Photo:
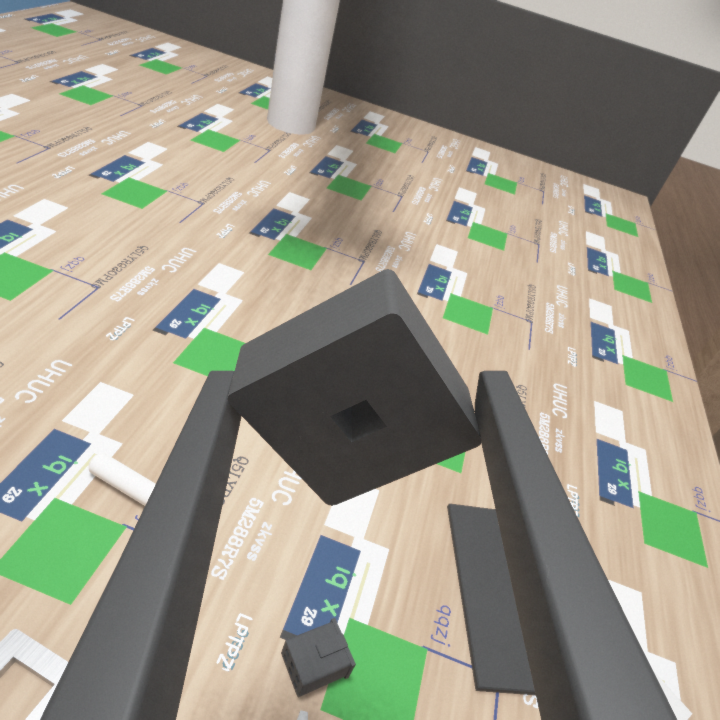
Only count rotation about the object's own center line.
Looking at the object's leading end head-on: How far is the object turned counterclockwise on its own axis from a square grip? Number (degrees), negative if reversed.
-31

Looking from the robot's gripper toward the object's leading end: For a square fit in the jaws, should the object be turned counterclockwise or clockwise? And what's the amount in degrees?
31° clockwise
